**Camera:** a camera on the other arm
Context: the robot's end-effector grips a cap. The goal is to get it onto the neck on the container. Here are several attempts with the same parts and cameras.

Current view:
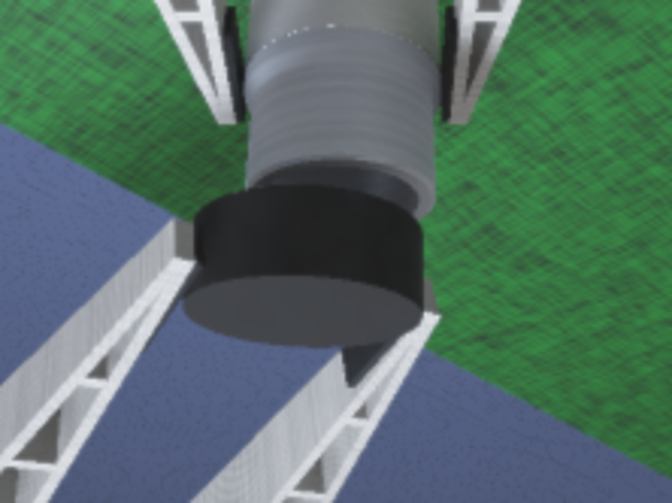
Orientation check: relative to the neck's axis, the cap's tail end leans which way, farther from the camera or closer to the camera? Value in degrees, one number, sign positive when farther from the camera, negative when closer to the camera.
2
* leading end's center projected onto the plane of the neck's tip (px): (310, 189)

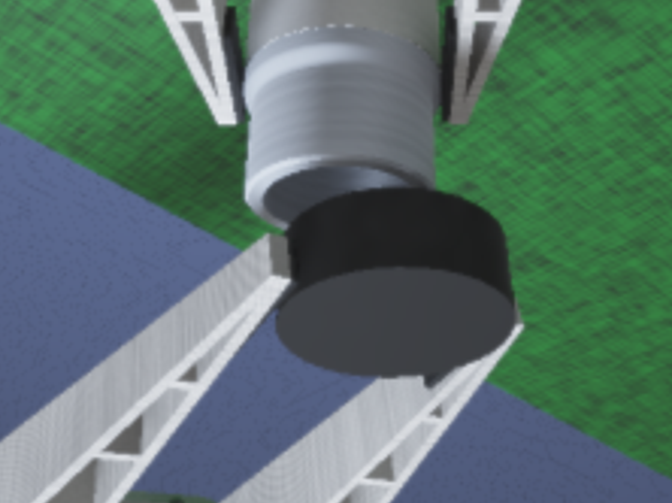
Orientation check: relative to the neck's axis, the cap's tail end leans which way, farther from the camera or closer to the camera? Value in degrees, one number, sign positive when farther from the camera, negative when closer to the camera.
-8
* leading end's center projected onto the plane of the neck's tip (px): (392, 197)

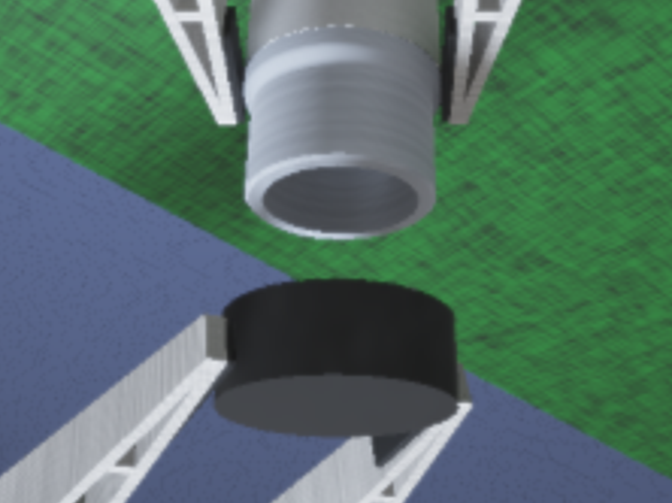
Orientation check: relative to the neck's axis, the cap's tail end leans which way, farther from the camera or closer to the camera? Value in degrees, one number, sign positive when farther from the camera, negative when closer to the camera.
0
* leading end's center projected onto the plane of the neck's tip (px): (340, 202)

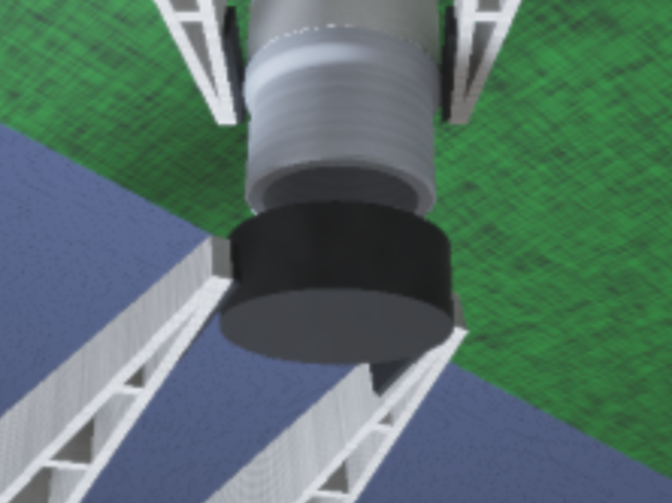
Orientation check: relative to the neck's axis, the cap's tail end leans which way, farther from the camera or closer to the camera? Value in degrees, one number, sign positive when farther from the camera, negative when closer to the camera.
0
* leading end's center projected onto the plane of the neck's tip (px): (339, 201)

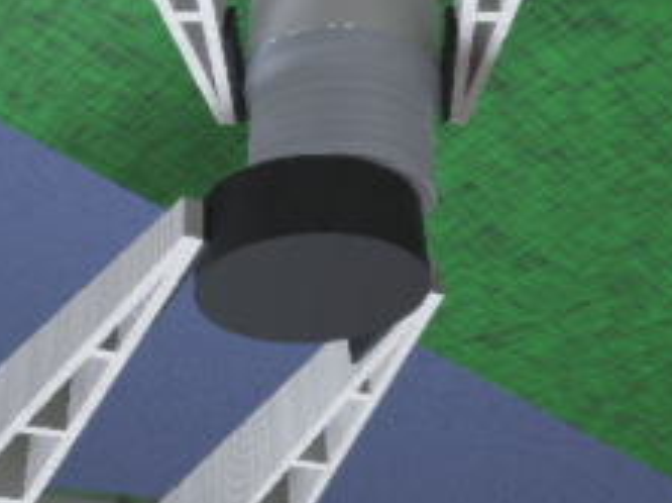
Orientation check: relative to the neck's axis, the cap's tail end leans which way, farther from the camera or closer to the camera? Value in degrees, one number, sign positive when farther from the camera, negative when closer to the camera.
-7
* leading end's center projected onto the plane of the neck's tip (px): (311, 194)

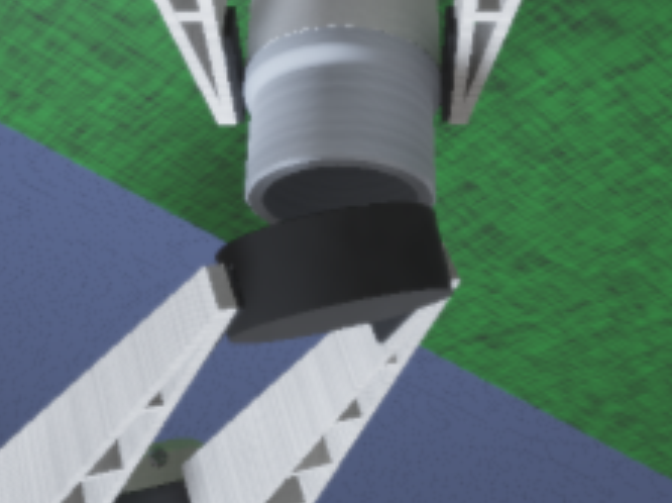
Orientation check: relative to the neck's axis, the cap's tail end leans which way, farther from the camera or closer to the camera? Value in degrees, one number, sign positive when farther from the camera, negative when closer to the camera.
12
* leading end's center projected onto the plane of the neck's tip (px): (326, 201)

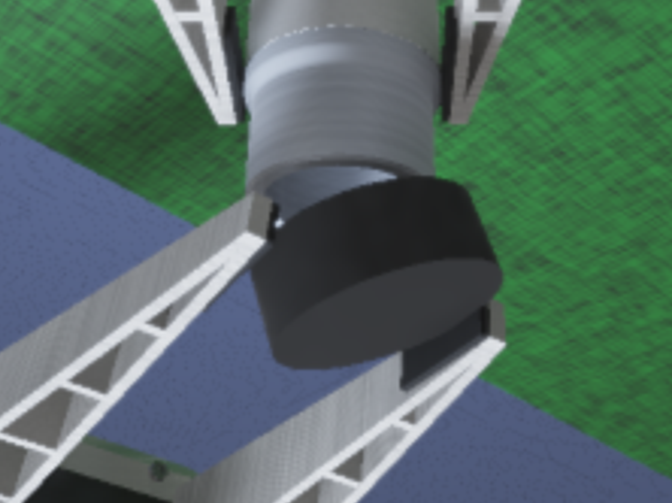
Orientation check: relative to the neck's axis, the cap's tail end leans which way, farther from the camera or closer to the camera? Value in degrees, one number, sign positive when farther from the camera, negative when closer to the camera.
-1
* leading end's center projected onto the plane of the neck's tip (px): (362, 185)

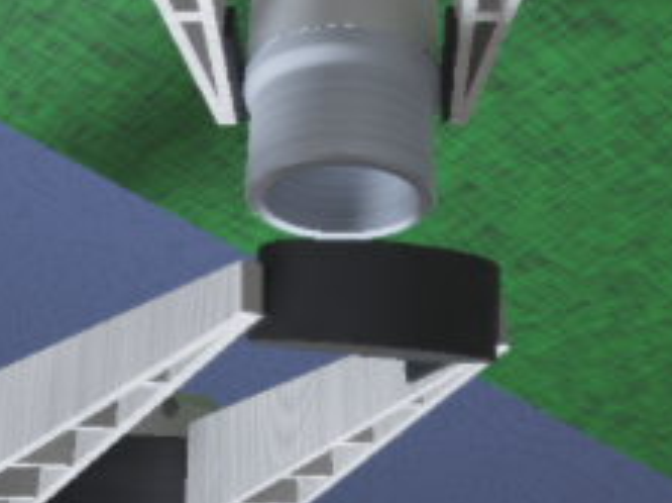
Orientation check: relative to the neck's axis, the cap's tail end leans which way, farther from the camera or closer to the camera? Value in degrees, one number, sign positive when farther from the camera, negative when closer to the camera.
14
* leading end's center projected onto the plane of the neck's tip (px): (378, 172)
